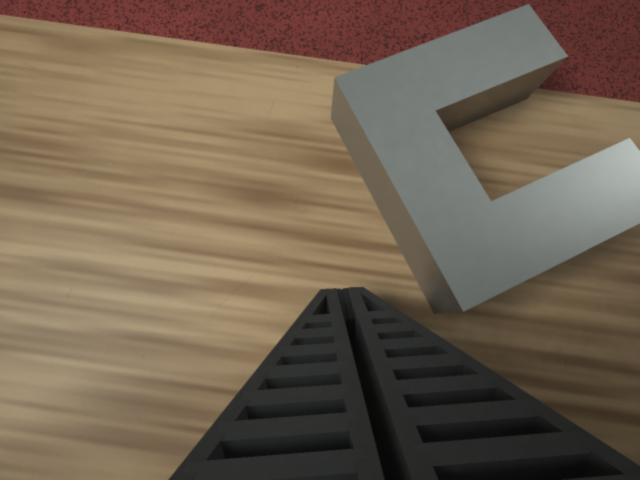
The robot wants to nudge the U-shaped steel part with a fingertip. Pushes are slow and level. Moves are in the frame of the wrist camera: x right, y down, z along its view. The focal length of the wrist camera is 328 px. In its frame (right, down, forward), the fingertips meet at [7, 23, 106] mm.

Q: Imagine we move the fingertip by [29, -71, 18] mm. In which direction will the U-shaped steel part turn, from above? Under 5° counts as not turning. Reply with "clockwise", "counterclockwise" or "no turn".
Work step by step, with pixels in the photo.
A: The push goes from [342, 311] to [415, 114].
In the photo, it goes mostly up.
The center of mass is at [470, 160].
The push's line passes left of the center of mass.
Pushing up, left of the center of mass, turns it clockwise.
Answer: clockwise
